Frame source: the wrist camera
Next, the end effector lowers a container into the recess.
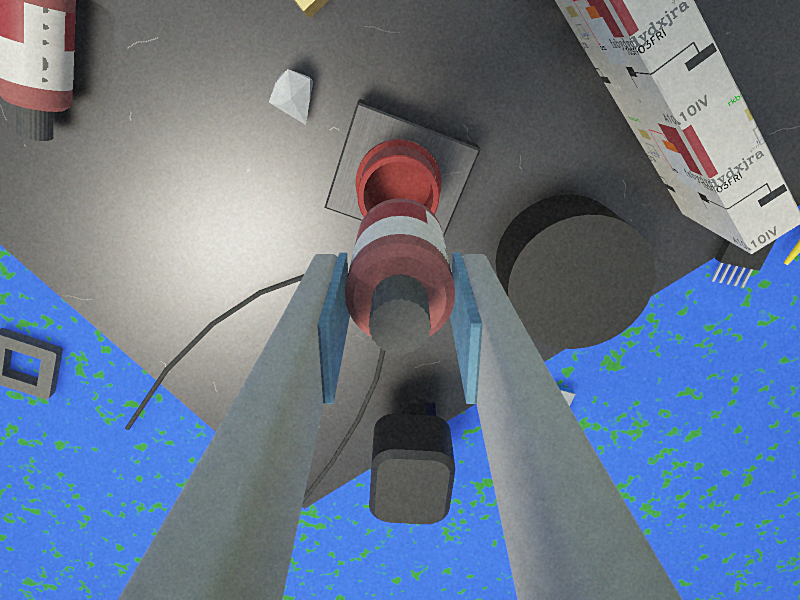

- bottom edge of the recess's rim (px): [398, 230]
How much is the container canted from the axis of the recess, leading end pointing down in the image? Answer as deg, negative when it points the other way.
+0.1
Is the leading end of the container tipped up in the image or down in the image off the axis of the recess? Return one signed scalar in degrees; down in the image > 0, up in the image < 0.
+0.1
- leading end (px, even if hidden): [400, 238]
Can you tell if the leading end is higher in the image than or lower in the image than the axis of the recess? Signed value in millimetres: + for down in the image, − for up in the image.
0
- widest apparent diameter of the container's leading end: 70 px
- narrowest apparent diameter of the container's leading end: 66 px
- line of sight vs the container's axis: 18.3 degrees
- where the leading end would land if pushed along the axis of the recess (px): [400, 197]
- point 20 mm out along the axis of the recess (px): [398, 213]
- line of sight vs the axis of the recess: 14.2 degrees
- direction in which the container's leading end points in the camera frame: [0.00, -0.42, 0.91]
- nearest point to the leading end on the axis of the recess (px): [397, 238]
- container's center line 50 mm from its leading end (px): [399, 321]
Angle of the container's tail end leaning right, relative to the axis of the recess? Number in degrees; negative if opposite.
-0.1
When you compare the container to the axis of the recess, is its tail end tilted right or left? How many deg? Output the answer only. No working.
left, 0.1 degrees
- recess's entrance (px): [398, 197]
